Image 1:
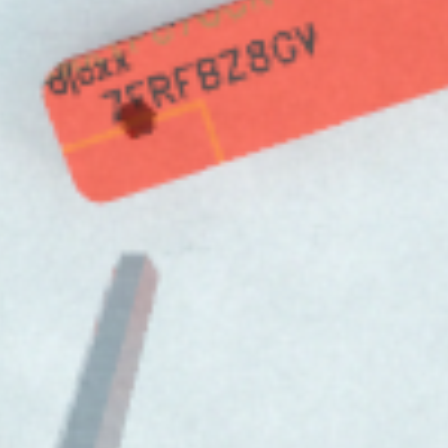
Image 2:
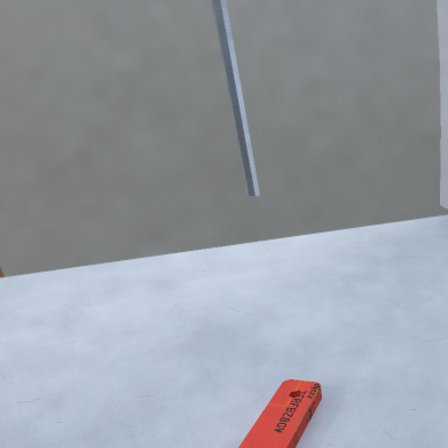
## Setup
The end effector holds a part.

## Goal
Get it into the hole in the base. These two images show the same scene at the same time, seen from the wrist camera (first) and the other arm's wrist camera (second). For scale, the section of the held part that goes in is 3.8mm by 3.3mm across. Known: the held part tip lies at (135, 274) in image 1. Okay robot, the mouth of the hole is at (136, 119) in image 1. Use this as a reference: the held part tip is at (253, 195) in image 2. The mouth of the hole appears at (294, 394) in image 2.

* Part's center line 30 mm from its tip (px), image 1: (100, 399)
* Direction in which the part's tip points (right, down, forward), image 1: [0.02, -0.40, 0.92]
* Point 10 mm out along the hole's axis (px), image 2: (291, 373)
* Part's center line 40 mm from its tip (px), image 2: (226, 47)
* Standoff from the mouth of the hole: 79.9 mm
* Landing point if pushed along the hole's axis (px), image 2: (285, 401)
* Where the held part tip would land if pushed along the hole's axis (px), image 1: (184, 119)
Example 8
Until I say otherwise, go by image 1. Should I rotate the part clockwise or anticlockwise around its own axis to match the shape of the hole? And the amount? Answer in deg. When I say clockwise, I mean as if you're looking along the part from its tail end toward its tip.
Can't tell exactly from this view: probably between 3.0° anticlockwise and 34.0° anticlockwise. A closer look or another angle would help.
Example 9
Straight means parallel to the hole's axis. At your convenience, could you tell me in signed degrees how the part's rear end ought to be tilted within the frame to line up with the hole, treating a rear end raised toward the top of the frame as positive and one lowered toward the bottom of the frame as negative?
+2.2°
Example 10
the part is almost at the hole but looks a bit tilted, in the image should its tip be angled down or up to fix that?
its tip should be angled down.
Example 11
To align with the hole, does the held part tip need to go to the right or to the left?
Left
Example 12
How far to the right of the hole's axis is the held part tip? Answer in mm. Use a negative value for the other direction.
5.4
